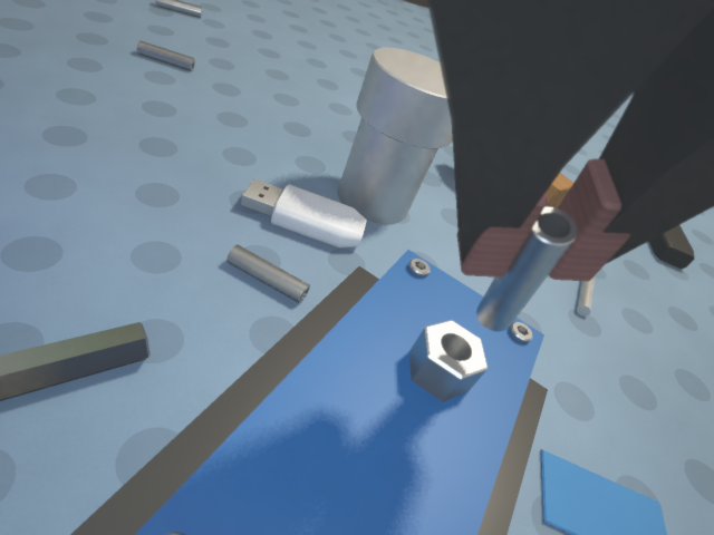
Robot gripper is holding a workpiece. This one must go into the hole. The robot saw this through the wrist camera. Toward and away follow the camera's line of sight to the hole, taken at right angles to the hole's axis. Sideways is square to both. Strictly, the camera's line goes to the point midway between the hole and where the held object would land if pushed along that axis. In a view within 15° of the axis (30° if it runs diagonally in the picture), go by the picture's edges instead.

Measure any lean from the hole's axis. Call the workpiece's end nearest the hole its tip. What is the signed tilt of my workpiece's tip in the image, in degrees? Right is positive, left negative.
3°
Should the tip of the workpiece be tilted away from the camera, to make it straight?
No
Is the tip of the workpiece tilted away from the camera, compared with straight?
Yes
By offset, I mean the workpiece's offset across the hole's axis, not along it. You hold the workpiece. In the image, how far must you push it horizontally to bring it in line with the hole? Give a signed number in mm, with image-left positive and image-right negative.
+2.0 mm
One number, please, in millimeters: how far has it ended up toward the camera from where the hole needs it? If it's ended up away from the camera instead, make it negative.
-1.5 mm
